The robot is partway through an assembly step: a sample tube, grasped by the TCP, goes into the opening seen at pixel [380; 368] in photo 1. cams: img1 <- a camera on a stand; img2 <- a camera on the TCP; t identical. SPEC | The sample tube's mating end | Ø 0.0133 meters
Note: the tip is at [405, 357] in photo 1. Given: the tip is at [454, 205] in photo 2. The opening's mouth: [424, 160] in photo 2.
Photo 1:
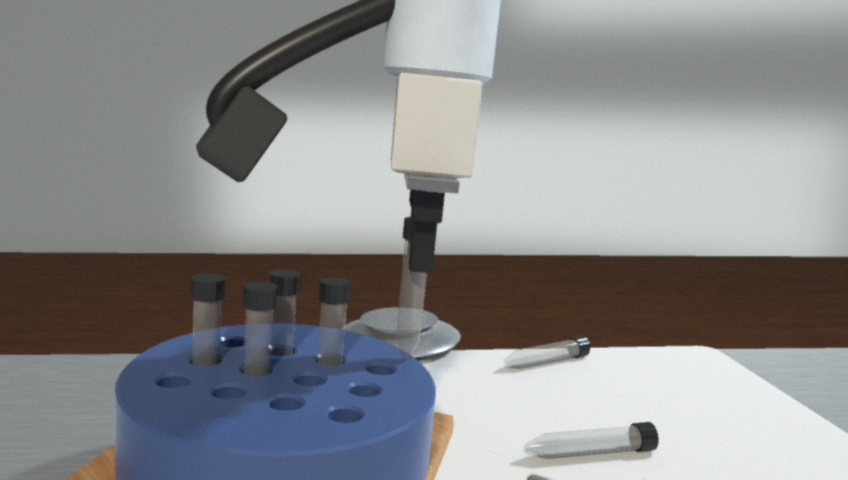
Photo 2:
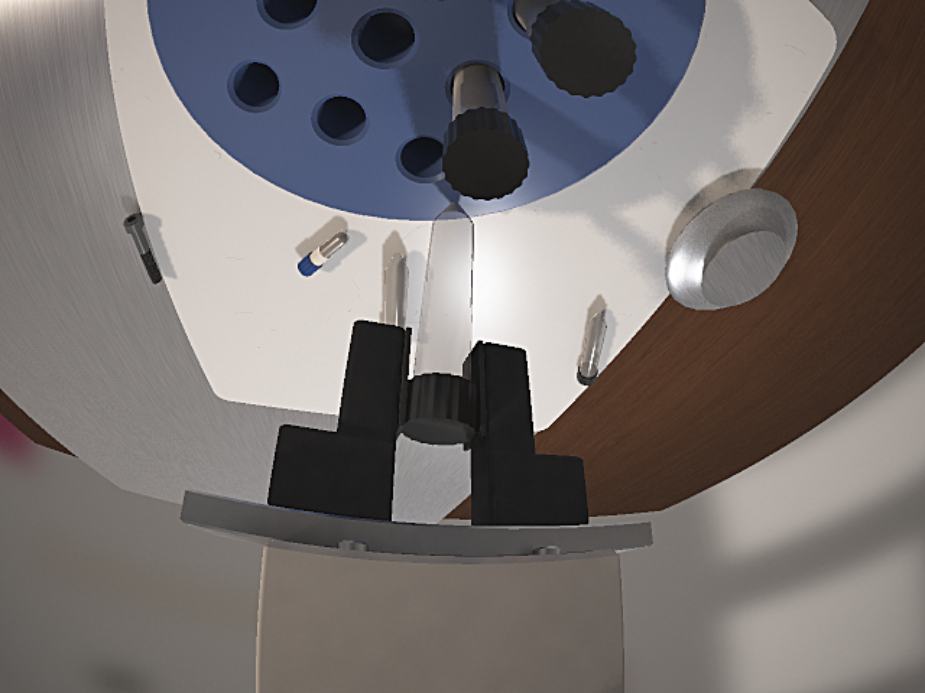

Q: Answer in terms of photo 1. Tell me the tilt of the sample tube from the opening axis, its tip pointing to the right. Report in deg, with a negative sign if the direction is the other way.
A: 0
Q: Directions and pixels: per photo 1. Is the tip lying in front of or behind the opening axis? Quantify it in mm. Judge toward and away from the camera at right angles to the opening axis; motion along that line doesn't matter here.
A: 15 mm behind
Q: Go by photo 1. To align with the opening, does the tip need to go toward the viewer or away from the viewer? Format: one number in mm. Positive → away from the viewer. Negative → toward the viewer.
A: -15
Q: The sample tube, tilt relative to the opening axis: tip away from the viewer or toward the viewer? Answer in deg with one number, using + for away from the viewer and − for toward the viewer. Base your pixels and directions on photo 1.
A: 2
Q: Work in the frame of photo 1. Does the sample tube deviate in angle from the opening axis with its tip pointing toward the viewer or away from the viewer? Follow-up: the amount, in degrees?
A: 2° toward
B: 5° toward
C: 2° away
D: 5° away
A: C
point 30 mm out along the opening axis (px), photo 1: [385, 314]
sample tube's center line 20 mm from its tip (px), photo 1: [409, 324]
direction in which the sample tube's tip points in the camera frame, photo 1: [-0.10, 0.96, 0.25]
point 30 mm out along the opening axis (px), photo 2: [416, 218]
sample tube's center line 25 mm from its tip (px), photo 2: [450, 256]
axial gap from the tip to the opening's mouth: 1 mm
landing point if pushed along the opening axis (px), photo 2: [454, 203]
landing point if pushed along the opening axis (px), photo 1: [405, 360]
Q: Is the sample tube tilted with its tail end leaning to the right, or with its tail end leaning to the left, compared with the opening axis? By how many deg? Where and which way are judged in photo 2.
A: 2° left
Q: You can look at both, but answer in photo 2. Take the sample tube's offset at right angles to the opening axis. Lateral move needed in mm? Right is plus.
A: -11 mm
